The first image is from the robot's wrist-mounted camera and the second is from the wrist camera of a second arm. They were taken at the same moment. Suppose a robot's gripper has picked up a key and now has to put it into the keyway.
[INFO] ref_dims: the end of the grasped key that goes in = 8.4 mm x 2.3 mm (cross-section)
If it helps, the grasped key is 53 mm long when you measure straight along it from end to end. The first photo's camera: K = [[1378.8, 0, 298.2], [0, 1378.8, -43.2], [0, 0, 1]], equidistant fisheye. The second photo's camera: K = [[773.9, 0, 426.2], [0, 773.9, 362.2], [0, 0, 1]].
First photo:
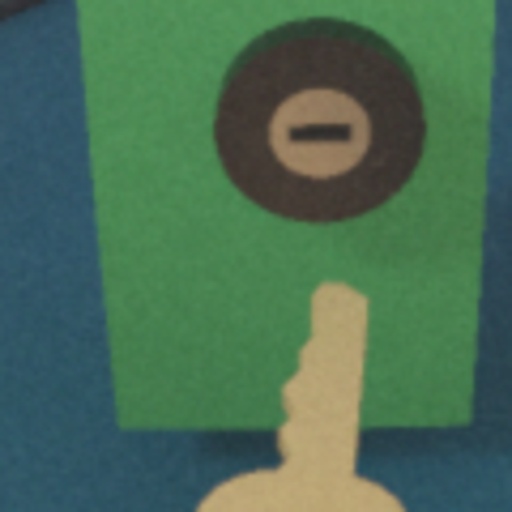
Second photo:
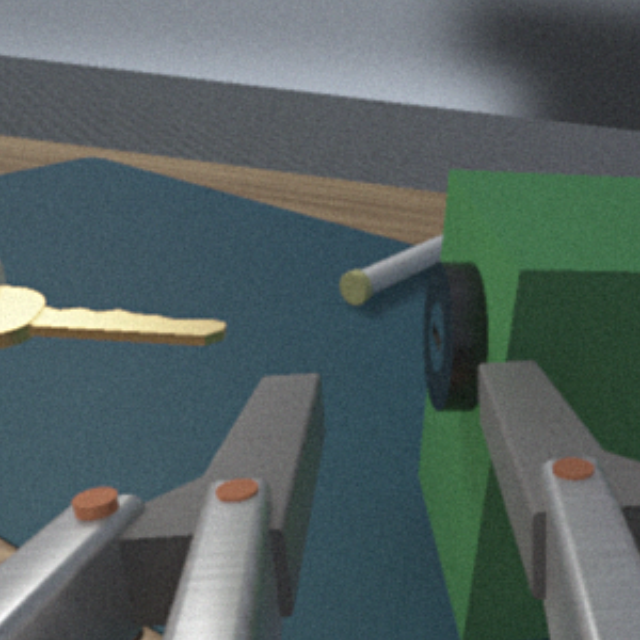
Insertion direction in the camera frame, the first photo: [0.00, -0.36, 0.93]
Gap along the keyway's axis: 0.042 m
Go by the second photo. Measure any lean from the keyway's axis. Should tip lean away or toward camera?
away
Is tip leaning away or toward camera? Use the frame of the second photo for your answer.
toward
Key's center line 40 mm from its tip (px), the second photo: (5, 318)
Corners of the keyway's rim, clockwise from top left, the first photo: (288, 124), (351, 124), (351, 142), (288, 143)
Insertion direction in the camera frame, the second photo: [0.98, 0.00, 0.19]
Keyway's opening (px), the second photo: (436, 336)
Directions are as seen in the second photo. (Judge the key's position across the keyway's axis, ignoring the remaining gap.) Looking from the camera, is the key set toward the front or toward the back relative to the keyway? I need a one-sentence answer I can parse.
It is set toward the front.
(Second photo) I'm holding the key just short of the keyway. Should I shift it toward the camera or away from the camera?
I should shift it away from the camera.
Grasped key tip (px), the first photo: (333, 292)
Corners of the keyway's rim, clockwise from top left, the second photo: (433, 320), (441, 340), (440, 353), (432, 333)
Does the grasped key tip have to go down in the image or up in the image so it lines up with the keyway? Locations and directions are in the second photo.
Down
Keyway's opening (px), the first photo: (320, 133)
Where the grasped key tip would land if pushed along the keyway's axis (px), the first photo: (326, 124)
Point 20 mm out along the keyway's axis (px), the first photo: (322, 206)
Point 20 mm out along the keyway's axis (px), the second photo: (338, 336)
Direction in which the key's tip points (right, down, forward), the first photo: [0.09, -0.34, 0.94]
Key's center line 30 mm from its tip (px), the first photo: (312, 458)
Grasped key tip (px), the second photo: (224, 331)
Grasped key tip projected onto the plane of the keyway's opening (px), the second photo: (438, 332)
